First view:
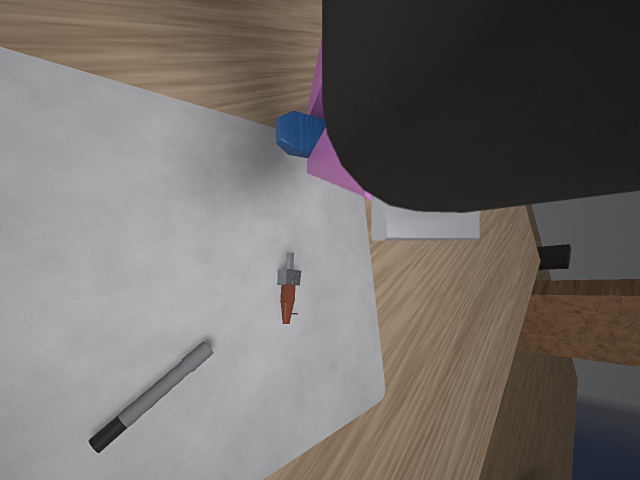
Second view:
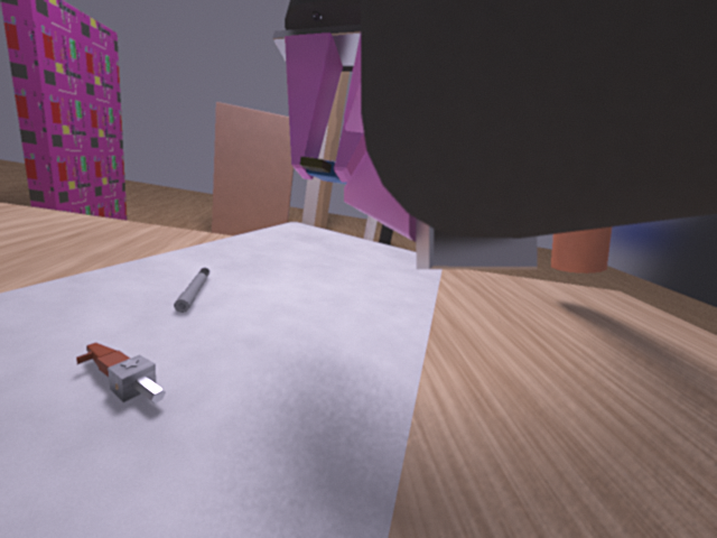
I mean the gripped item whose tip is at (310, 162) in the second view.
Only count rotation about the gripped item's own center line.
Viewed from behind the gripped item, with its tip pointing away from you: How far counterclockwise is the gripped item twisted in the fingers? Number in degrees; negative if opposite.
4.4
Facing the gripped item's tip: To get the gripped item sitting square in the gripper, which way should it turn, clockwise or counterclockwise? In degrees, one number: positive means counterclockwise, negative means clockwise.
4.4
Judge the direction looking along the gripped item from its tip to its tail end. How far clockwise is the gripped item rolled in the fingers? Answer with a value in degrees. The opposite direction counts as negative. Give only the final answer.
4.4
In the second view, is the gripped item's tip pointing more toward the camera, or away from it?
Toward
